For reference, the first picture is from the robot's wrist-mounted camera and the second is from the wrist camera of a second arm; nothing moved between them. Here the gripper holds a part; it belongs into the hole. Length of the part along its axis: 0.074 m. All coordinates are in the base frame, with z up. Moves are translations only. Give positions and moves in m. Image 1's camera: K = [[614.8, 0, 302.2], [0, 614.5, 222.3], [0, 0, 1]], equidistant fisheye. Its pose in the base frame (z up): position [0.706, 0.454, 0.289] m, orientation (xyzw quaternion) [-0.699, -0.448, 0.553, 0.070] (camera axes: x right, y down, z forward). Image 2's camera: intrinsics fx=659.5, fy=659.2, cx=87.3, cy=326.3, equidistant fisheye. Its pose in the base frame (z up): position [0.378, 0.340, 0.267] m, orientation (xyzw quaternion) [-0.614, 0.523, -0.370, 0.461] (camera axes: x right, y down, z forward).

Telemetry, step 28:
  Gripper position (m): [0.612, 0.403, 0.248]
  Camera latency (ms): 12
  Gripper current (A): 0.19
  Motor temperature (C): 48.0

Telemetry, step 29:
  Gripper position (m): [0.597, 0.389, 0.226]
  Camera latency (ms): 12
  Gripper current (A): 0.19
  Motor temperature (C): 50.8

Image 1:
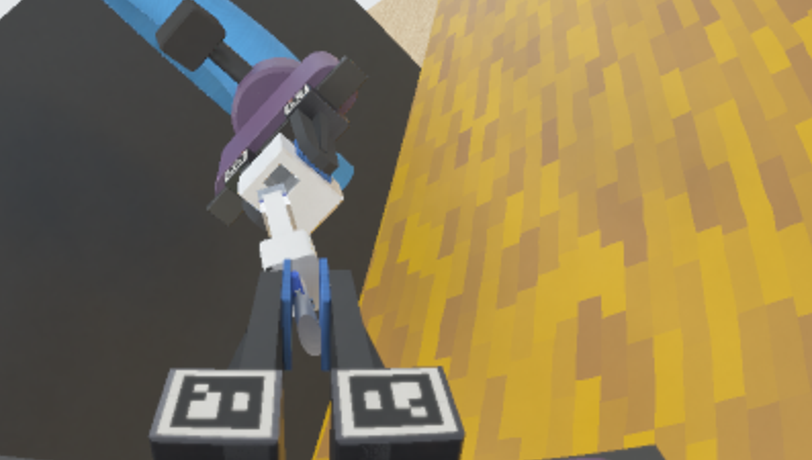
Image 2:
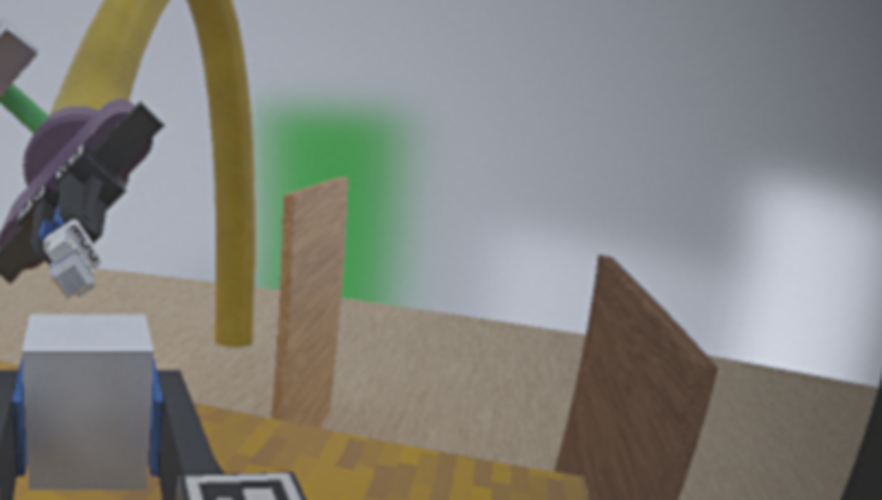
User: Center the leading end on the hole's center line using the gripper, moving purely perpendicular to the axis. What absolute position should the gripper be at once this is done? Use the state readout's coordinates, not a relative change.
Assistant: [0.598, 0.387, 0.219]
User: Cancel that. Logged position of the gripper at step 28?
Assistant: [0.612, 0.403, 0.248]
